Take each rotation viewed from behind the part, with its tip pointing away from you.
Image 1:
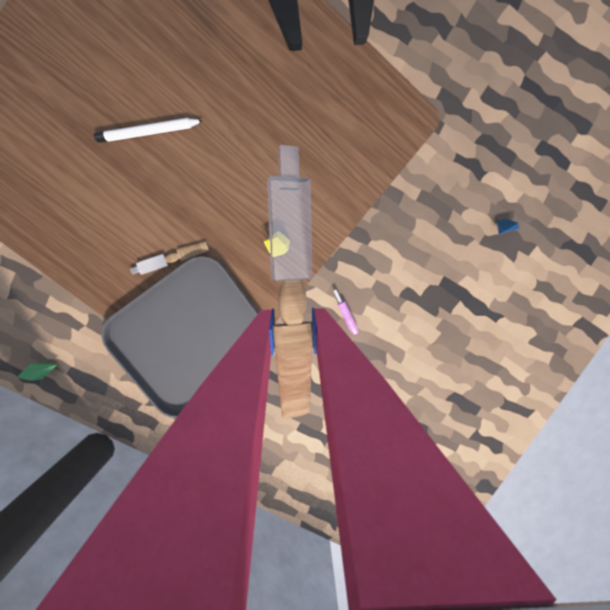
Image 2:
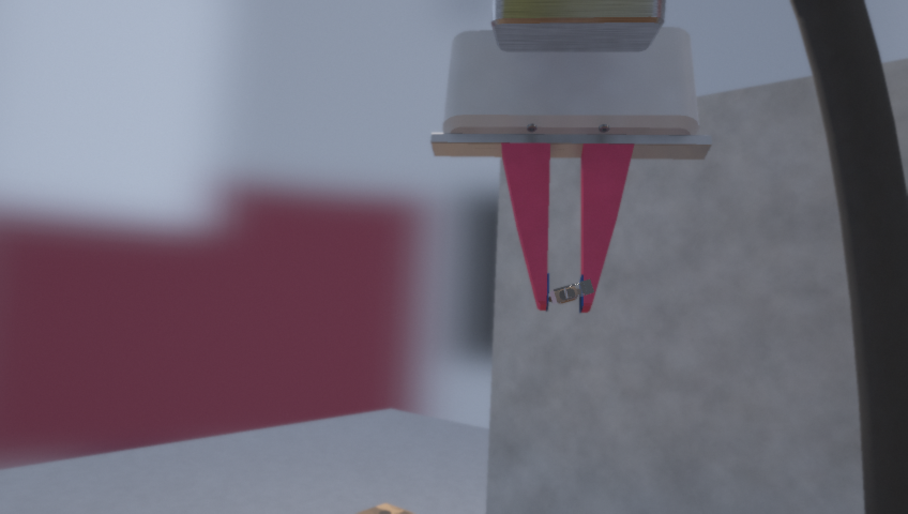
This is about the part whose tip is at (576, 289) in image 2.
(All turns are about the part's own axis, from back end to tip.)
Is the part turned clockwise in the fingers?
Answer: yes
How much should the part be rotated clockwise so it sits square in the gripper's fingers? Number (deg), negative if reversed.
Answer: -19
